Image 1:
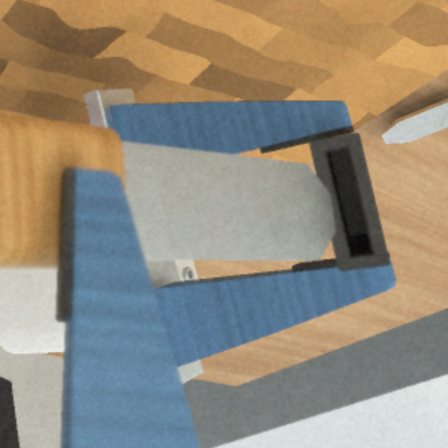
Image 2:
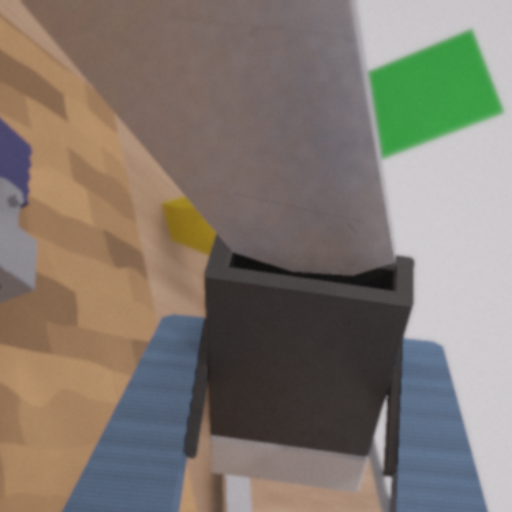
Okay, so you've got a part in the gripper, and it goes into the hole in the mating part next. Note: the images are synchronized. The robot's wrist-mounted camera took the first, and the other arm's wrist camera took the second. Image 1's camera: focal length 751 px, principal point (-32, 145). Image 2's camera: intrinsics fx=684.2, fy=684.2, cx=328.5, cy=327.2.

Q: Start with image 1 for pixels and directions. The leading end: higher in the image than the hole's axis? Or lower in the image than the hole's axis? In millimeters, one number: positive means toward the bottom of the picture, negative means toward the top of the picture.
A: 2.3
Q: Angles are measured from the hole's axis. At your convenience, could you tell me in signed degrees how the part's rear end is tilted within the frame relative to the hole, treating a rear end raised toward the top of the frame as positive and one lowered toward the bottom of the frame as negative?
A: +5°
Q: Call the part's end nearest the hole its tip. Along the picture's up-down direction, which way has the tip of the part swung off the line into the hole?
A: Downward
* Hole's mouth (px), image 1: (348, 202)
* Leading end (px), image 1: (331, 213)
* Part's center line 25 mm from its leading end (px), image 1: (258, 208)
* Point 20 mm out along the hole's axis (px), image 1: (349, 210)
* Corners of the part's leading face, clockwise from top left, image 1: (327, 194), (330, 194), (335, 232), (332, 232)
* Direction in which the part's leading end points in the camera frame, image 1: [0.84, 0.09, 0.53]
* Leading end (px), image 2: (322, 270)
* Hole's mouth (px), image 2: (312, 266)
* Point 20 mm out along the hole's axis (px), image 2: (328, 147)
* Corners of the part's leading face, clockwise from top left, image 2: (293, 266), (353, 269), (352, 275), (292, 271)
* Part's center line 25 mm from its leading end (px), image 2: (284, 194)
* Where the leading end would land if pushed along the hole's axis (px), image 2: (320, 286)
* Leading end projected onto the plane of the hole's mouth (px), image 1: (331, 211)
